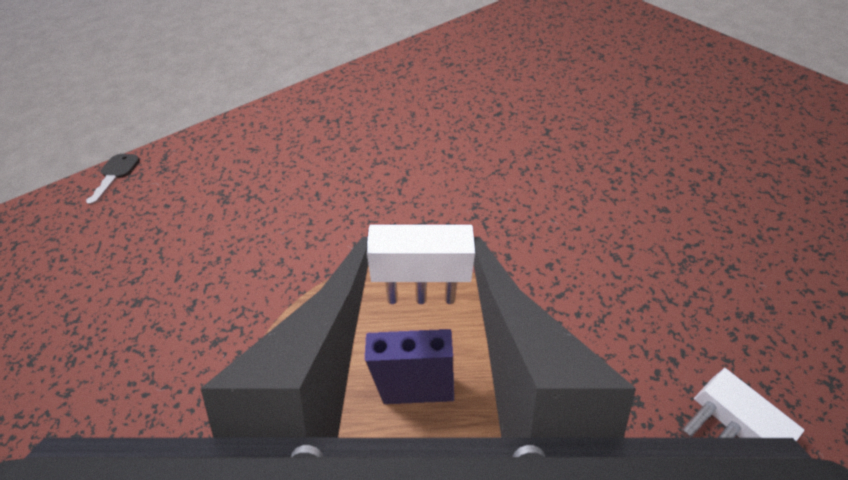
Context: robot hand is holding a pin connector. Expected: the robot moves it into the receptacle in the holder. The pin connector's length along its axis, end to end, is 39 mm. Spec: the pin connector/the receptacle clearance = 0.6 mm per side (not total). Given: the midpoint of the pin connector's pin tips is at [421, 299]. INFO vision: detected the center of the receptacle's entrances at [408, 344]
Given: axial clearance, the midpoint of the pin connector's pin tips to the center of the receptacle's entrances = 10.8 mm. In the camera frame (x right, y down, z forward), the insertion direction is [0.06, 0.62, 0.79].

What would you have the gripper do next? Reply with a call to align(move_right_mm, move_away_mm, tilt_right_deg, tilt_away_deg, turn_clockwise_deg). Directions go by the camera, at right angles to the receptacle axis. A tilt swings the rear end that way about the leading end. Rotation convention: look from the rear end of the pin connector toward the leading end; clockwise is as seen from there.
align(-8.3, -13.7, -4, -3, -1)

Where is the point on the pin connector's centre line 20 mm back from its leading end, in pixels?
[421, 270]

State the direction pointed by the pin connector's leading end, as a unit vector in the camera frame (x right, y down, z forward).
[0.00, 0.66, 0.75]

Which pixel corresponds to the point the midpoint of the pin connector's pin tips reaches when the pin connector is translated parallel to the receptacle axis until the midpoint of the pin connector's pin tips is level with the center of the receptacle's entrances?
[422, 312]
